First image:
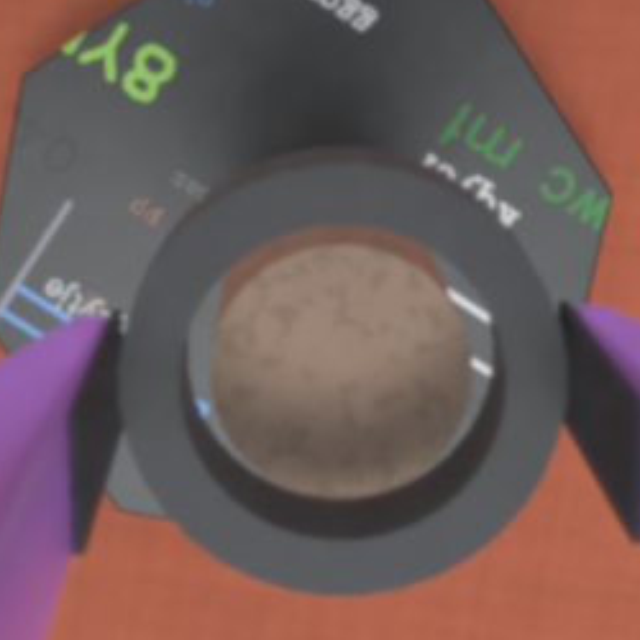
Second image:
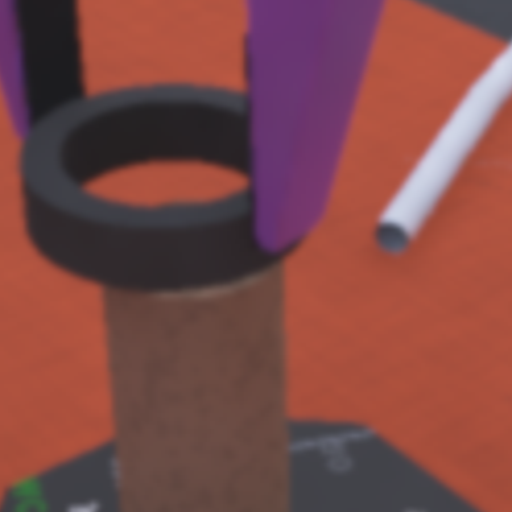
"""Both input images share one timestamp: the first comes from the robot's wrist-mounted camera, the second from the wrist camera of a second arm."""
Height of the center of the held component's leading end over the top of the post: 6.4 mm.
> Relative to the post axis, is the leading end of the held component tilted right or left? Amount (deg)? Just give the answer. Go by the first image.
Right, 1 degree
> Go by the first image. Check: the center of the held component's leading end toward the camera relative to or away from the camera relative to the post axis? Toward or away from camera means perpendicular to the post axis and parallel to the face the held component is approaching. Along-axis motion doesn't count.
Toward
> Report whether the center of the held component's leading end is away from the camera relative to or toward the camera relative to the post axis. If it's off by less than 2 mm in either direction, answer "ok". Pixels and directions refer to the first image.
Toward
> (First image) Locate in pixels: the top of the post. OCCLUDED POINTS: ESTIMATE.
[341, 373]
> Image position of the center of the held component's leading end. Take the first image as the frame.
[339, 352]
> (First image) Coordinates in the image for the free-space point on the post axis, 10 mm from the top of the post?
[346, 410]
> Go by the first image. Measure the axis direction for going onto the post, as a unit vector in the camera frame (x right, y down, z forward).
[-0.01, -0.15, 0.99]
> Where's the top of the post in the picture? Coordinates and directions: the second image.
[191, 246]
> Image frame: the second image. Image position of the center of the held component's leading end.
[169, 214]
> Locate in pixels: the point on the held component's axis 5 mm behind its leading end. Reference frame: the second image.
[168, 177]
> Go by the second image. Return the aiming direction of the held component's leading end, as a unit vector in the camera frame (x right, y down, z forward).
[-0.01, 0.83, 0.55]
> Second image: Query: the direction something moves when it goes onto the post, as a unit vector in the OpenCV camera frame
[0.01, 0.84, 0.55]
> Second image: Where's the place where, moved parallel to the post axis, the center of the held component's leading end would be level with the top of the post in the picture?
[172, 260]
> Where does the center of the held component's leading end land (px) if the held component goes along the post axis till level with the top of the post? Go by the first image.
[336, 331]
